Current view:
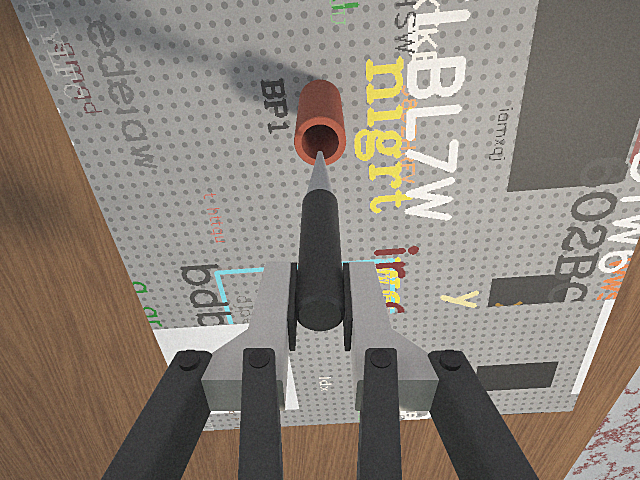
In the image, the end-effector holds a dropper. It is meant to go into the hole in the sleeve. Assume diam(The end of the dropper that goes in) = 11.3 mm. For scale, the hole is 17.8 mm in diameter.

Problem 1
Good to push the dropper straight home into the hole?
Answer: Yes. It's lined up and straight, so slide it straight in.

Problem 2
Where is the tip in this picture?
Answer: (320, 153)

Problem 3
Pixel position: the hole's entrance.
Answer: (320, 142)

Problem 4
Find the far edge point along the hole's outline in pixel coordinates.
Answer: (320, 159)

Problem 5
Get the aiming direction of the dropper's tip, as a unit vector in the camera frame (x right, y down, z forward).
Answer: [0.00, -0.56, 0.83]

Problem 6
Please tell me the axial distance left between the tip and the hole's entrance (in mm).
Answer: 14.9

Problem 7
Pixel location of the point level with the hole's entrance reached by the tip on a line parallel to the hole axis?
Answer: (320, 140)

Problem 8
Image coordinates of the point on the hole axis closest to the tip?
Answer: (320, 155)
